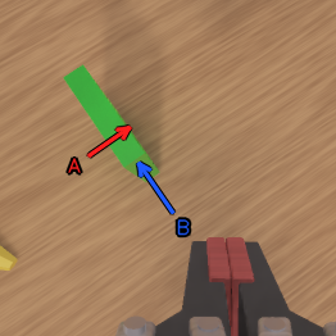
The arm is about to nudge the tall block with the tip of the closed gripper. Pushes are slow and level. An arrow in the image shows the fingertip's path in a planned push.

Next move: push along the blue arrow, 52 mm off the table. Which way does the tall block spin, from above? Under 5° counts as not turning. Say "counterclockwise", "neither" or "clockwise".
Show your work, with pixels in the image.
The push goes from (172, 212) to (139, 164).
In the image, it goes mostly up.
The center of mass is at (119, 132).
The push's line passes through the center of mass.
Pushing up, through the center of mass, slides it with almost no turn.
Answer: neither
